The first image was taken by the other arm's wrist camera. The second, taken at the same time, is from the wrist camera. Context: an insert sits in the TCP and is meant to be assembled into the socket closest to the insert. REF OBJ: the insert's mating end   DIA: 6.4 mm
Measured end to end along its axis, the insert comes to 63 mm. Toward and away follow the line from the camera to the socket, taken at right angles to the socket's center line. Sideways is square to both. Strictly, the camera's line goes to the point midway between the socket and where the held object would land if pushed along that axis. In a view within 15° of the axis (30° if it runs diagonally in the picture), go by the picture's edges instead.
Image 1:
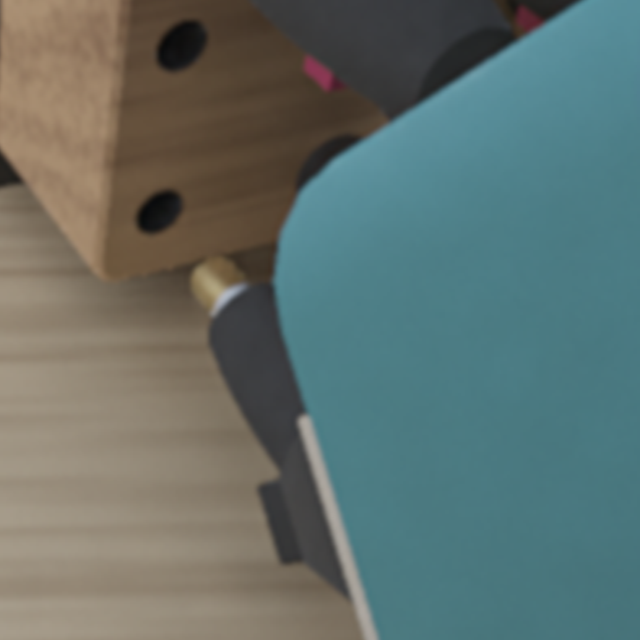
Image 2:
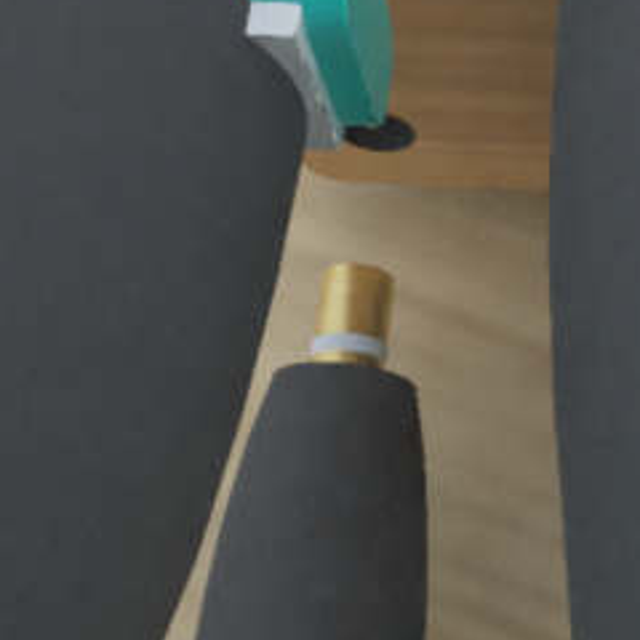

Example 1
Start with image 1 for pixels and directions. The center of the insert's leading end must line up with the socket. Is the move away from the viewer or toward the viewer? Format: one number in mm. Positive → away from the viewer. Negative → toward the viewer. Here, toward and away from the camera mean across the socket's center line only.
-0.4
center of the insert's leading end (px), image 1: (211, 275)
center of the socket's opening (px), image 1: (159, 212)
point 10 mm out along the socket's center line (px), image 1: (193, 254)
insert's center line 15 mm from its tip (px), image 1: (268, 344)
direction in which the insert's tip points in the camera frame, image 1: [-0.40, -0.67, 0.63]
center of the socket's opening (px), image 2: (374, 131)
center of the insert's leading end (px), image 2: (359, 276)
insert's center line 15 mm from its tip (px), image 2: (338, 441)
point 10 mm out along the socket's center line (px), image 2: (362, 228)
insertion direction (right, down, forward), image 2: [0.03, -0.92, 0.38]
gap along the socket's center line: 14.5 mm
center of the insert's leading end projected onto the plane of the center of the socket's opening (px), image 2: (377, 134)
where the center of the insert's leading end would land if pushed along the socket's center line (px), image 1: (160, 214)
